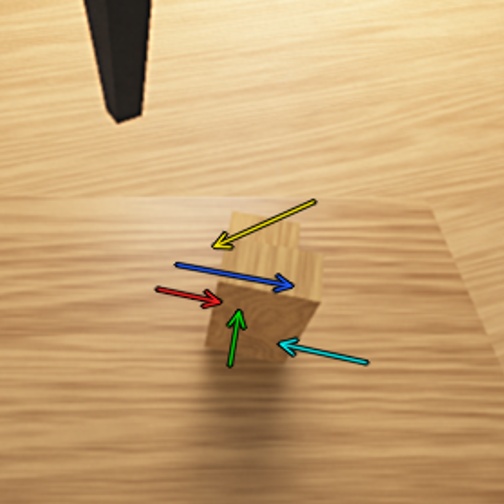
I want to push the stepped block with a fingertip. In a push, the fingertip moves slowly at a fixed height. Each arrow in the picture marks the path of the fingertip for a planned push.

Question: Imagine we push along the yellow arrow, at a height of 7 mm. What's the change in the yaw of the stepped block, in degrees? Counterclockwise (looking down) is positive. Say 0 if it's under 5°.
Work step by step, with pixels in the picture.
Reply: The push goes from (313, 201) to (214, 246).
In the picture, it goes mostly left.
The center of mass is at (258, 293). Projected to the push's height, it's at (251, 311).
The push's line passes above the center of mass.
Pushing left, above the center of mass, turns it counterclockwise.
Answer: 32
